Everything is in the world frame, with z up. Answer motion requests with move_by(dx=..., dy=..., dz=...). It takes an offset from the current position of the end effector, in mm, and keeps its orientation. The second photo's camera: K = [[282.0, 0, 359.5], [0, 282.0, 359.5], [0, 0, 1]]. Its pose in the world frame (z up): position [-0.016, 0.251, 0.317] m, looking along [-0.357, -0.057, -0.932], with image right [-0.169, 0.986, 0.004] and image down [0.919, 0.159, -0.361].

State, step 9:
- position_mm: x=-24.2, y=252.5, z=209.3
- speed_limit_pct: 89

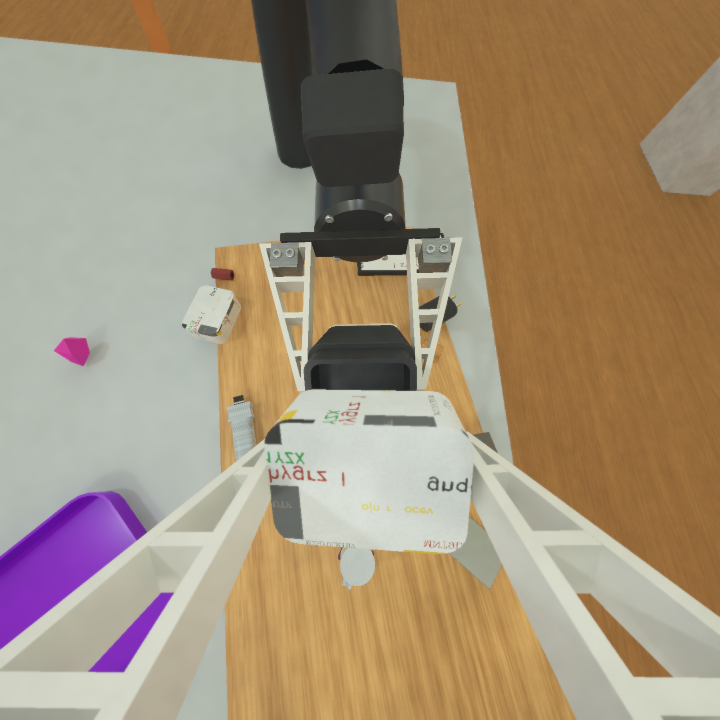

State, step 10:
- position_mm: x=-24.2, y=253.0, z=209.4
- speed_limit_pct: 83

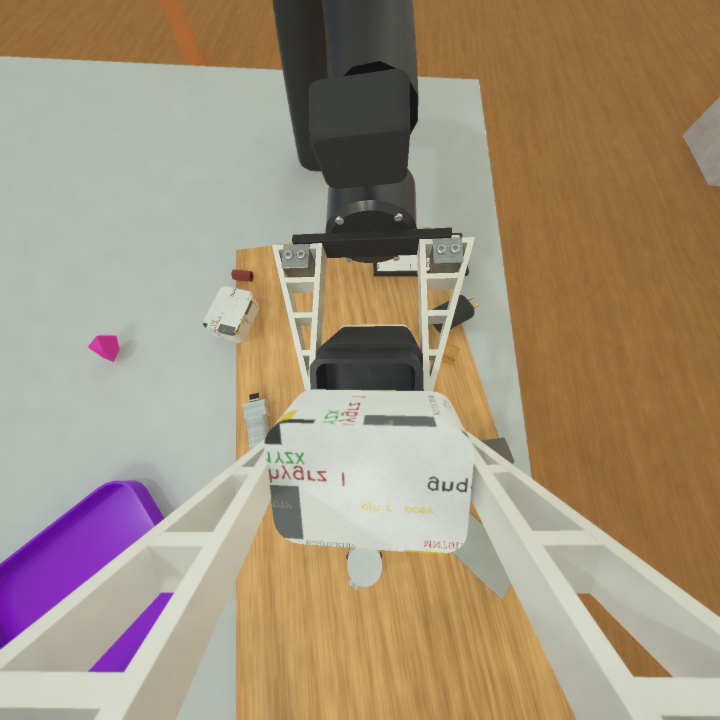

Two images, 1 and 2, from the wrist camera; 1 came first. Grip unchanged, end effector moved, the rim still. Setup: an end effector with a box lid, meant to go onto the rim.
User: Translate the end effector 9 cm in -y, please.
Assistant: move_by(dx=0.0, dy=-90.0, dz=0.0)
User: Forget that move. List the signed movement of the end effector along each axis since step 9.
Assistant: x=0.0, y=0.5, z=0.1
